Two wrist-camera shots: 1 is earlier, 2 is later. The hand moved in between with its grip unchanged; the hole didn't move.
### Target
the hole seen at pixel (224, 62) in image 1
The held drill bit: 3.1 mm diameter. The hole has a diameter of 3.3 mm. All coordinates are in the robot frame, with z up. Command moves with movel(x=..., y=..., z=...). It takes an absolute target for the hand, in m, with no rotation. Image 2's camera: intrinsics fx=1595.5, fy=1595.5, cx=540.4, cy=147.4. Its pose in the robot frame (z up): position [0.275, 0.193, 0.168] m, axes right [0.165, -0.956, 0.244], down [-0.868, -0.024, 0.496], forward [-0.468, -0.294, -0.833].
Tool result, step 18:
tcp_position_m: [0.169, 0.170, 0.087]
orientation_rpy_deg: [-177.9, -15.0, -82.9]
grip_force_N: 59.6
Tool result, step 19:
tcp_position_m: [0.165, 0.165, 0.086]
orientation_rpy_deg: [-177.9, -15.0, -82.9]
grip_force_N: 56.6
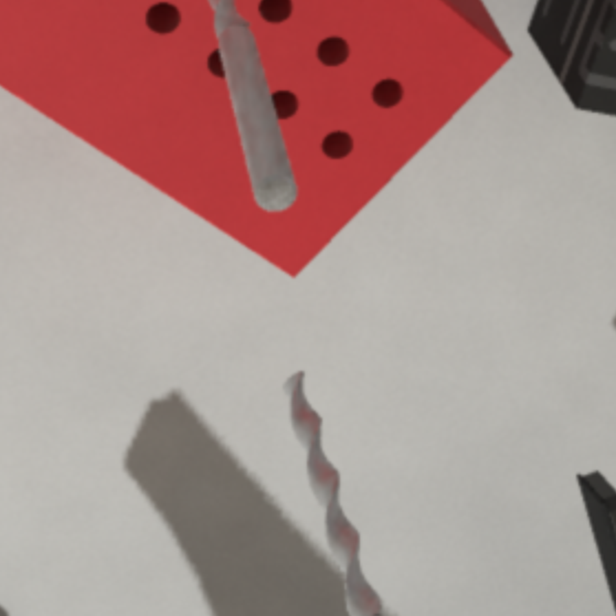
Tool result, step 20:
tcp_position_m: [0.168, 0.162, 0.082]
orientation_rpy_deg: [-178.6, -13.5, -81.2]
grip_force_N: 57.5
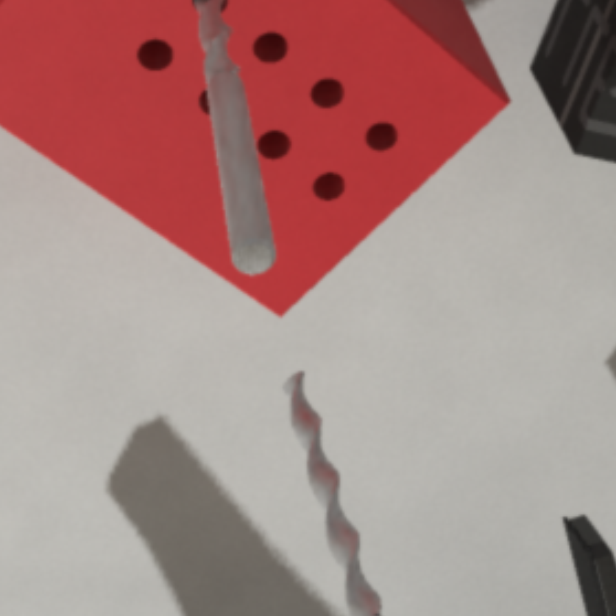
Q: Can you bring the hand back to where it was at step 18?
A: movel(x=0.169, y=0.170, z=0.087)
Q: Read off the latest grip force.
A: 57.5 N
